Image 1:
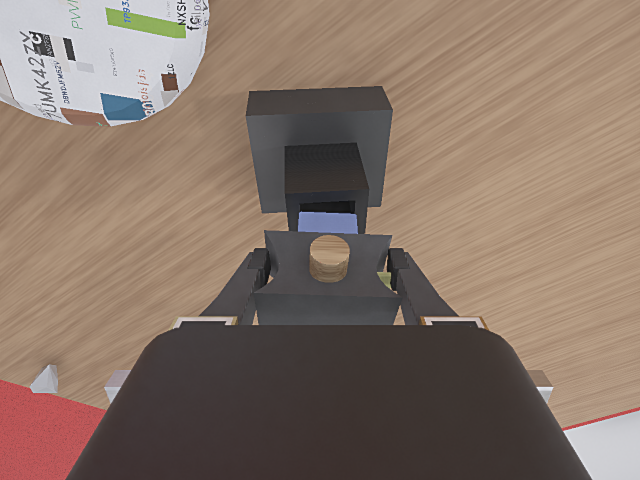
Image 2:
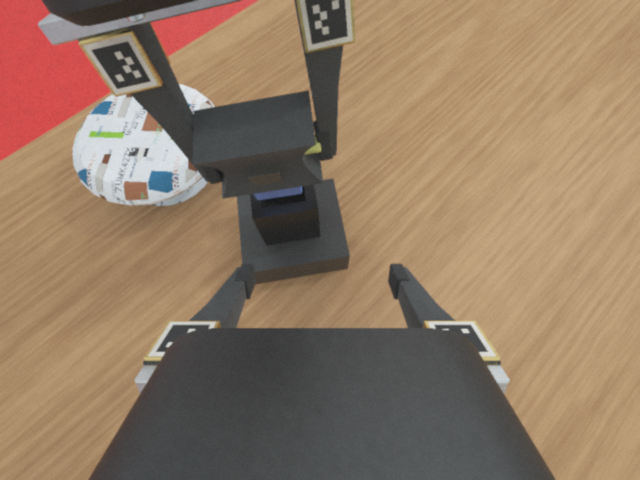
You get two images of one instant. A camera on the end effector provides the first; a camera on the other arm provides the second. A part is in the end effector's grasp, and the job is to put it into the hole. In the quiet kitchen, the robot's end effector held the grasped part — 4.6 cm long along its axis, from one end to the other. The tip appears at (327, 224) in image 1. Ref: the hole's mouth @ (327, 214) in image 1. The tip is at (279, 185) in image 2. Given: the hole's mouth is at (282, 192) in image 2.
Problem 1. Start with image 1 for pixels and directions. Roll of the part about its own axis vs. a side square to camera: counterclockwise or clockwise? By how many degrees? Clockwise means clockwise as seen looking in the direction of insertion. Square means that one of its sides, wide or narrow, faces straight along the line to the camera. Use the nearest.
Clockwise, 3 degrees
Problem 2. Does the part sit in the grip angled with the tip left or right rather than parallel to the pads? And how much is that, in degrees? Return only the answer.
0 degrees
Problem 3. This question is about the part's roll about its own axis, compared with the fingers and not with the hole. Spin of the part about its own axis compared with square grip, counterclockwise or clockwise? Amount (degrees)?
Clockwise, 3 degrees
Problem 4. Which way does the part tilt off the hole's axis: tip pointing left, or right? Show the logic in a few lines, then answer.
Tip at (327, 224)
30 mm back along its center line: (326, 280)
If it were straight, that would be at (333, 278)
The difference has a component of 7.2 px left
At about 2.65 px/mm, that's 7.2 / 2.65 = 2.7 mm
Its rear end leans asin(2.7 / 30) = 5° that way, so its tip points right
Answer: Right
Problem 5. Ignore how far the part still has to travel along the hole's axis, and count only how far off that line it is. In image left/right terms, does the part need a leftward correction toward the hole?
No
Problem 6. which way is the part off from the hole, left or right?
left
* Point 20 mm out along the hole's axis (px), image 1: (331, 247)
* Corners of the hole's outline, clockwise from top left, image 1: (299, 203), (355, 200), (353, 225), (301, 228)
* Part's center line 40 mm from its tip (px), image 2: (256, 136)
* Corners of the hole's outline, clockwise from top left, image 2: (259, 184), (302, 178), (306, 201), (261, 208)
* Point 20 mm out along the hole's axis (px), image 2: (276, 171)
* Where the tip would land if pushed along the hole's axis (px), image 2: (281, 192)
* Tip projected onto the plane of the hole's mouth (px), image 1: (325, 214)
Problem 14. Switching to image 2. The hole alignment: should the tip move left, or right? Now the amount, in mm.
Right, 0.7 mm
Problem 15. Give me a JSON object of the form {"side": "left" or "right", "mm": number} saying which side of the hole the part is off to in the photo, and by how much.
{"side": "left", "mm": 0.7}
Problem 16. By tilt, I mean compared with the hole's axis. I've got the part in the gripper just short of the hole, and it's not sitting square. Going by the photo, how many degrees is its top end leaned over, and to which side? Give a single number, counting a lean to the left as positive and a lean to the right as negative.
5°
